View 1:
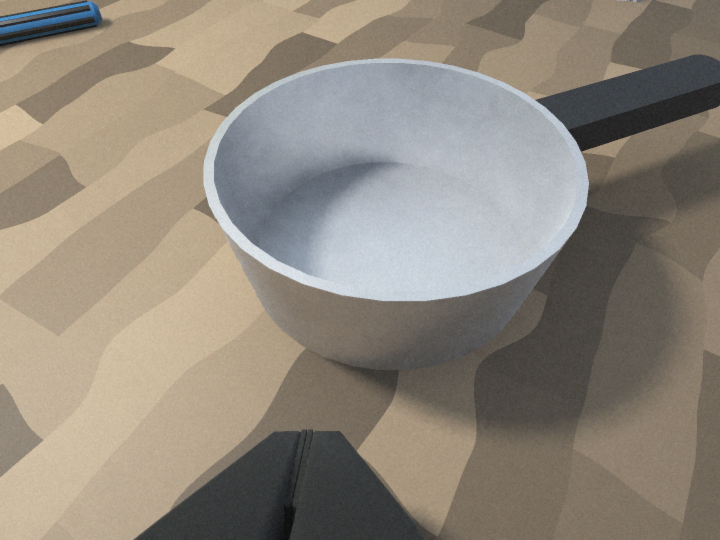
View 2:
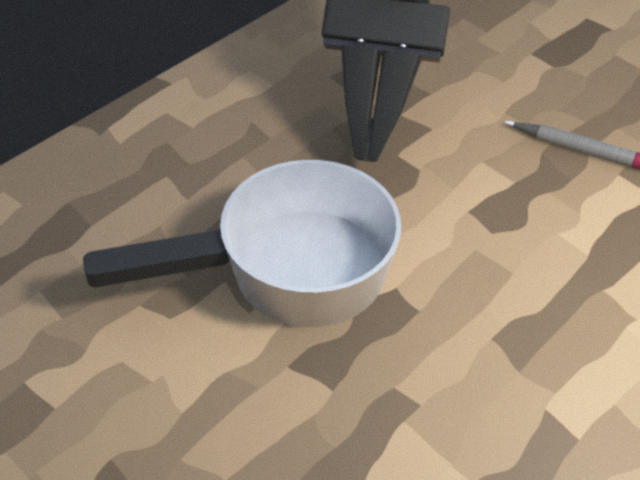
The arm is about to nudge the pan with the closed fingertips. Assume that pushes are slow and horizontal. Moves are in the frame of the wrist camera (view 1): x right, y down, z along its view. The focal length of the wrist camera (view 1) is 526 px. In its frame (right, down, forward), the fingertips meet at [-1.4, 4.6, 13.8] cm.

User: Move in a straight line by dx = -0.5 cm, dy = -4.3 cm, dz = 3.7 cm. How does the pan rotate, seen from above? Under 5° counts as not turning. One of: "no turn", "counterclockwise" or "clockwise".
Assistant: clockwise

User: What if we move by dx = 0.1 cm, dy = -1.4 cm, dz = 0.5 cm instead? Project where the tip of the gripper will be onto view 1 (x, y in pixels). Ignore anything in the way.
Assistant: [313, 386]

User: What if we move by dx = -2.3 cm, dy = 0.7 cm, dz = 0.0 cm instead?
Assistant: [219, 471]
